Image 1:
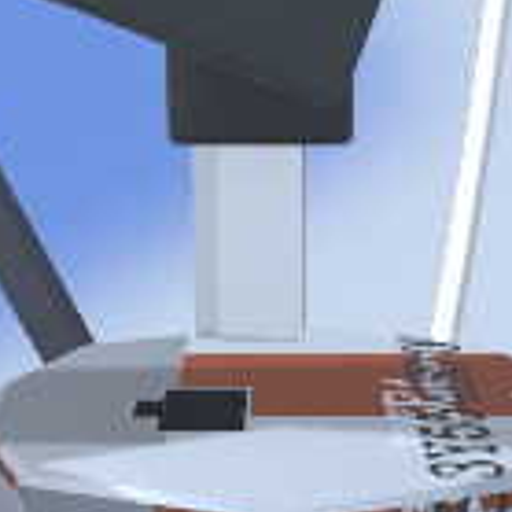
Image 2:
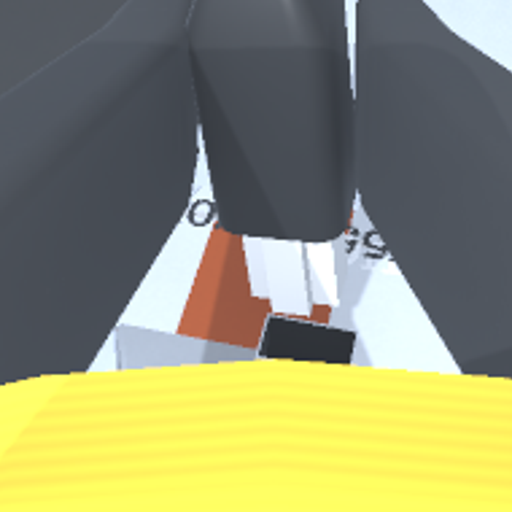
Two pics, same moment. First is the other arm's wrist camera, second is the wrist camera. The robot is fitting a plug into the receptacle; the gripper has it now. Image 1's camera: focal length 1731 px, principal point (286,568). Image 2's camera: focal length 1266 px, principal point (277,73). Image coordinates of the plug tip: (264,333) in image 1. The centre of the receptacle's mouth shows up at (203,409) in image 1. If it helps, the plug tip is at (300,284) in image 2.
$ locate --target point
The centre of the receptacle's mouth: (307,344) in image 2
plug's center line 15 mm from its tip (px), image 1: (263,145)
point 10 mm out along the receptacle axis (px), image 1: (200,288)
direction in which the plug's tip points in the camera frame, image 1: [0.00, 0.97, 0.23]
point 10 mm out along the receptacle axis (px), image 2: (312,293)
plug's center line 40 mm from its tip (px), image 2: (268,41)
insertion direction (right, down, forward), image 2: [-0.04, 0.78, 0.63]
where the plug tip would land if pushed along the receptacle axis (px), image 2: (298,312)
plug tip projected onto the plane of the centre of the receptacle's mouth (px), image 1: (264,401)

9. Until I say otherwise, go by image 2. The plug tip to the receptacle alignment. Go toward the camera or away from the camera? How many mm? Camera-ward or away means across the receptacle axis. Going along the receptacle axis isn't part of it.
toward, 5.3 mm

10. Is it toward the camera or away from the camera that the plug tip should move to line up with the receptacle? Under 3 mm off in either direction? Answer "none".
toward

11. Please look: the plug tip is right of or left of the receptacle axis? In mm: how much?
left, 1.6 mm

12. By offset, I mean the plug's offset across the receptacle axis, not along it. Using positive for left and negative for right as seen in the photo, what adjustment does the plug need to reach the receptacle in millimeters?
-1.6 mm

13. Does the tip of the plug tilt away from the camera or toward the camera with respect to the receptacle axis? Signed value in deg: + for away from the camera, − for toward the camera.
-1.0

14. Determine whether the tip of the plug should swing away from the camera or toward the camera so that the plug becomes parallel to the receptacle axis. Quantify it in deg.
away, 1.0 degrees

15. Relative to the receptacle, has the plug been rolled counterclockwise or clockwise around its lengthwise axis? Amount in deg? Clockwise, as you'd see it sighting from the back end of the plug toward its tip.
clockwise, 2.1 degrees

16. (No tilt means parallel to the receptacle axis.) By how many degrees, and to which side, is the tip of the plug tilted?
8.4° to the right

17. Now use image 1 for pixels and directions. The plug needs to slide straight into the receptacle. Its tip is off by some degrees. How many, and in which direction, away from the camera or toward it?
8.4 degrees, toward the camera.
